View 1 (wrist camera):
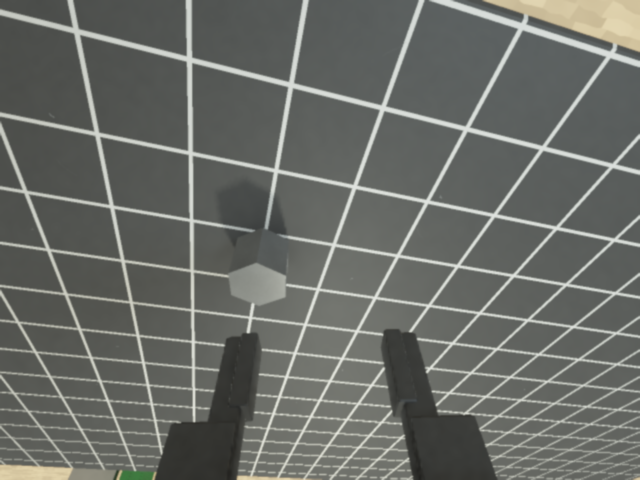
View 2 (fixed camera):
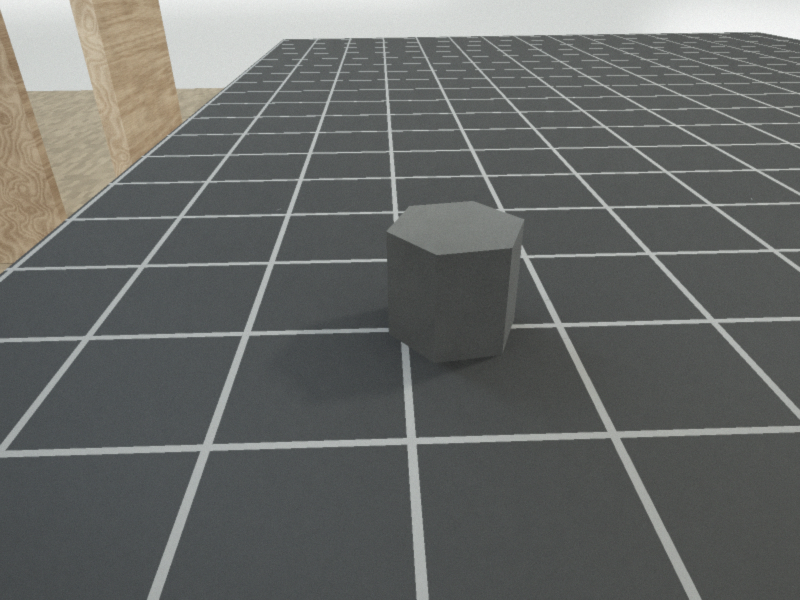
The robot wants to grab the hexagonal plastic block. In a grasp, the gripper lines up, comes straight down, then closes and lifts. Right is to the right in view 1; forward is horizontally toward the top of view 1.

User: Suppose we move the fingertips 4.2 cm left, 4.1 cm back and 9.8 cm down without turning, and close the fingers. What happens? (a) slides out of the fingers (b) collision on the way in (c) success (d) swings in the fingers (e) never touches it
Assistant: c

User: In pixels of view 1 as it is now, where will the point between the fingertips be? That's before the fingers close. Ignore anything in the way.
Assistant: (261, 254)

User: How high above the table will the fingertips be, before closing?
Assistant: 1.0 cm

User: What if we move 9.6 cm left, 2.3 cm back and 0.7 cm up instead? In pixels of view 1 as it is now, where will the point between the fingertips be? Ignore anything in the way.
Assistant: (108, 385)

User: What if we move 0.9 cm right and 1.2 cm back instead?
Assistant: (341, 354)

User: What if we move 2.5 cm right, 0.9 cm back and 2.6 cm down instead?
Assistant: (368, 303)

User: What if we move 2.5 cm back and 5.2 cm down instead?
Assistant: (319, 286)
